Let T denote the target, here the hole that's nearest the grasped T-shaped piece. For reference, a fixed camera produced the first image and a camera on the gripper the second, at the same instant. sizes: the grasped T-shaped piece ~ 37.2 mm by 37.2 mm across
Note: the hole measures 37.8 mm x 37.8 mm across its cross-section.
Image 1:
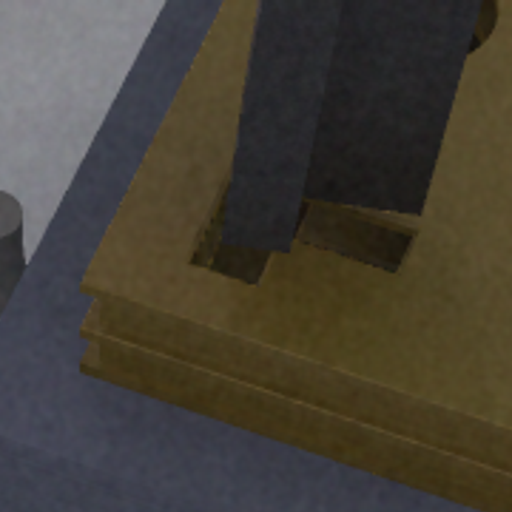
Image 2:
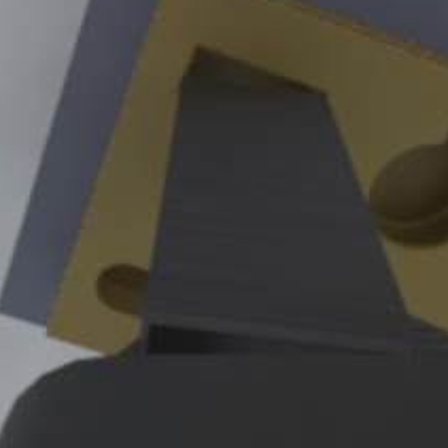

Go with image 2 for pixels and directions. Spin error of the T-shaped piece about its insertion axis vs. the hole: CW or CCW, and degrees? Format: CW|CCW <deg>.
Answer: CCW 14.2
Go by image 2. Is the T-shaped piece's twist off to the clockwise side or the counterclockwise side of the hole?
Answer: counterclockwise
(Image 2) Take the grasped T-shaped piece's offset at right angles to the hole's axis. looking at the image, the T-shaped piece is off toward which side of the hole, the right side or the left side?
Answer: the right side
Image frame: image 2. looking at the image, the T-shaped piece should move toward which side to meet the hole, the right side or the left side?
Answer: the left side
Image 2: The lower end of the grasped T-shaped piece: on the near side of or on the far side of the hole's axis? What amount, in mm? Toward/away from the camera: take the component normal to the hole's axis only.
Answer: 1.8 mm to the far side
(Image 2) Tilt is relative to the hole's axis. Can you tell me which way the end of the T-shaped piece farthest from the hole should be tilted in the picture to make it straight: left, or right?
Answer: Right
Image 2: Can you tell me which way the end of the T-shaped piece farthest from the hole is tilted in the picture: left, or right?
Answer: Left
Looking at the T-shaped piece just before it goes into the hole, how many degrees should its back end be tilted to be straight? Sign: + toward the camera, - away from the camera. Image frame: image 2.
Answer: +2.1°
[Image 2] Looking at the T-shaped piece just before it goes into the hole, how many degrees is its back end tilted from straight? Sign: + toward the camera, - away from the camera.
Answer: -2.1°
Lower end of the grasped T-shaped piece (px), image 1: (327, 182)
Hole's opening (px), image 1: (315, 218)
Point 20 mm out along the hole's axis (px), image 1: (324, 151)
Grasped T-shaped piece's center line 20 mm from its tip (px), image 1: (341, 117)
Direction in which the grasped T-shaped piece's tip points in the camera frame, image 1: [-0.06, 0.43, 0.90]
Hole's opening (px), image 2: (235, 131)
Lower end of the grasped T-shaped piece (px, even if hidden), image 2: (243, 148)
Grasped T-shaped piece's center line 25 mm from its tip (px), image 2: (245, 191)
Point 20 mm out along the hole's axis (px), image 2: (239, 158)
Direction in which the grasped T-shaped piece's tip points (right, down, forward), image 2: [0.08, -0.47, 0.88]
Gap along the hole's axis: 9.0 mm
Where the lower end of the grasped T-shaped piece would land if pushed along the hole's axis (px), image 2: (241, 136)
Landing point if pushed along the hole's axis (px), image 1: (322, 211)
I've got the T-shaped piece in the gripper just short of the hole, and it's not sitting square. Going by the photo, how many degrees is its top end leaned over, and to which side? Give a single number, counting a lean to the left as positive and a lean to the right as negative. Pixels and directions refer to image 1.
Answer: -2.8°
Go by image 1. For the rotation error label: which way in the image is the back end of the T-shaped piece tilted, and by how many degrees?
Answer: Right, 2.8°
